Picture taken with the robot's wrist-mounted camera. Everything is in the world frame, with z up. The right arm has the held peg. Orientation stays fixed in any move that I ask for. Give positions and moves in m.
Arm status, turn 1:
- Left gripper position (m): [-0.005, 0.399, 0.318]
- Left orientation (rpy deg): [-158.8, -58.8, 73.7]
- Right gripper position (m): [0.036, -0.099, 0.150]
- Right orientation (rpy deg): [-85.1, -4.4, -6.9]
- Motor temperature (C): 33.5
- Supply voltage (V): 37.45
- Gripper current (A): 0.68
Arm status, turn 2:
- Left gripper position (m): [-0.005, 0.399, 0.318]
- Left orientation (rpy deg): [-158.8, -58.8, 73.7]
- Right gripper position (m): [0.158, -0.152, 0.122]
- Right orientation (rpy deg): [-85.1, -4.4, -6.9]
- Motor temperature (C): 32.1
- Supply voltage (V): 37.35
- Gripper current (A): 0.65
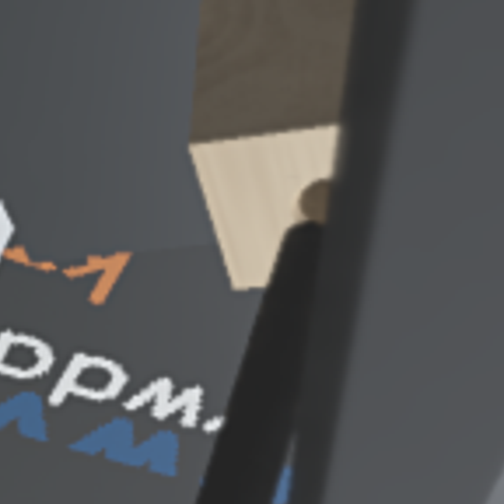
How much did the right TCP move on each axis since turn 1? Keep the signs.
[0.122, -0.053, -0.028]
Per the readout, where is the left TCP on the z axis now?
0.318 m
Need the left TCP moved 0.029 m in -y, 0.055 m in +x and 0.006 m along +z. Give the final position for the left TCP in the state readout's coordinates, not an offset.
[0.050, 0.370, 0.324]
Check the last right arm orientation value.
[-85.1, -4.4, -6.9]
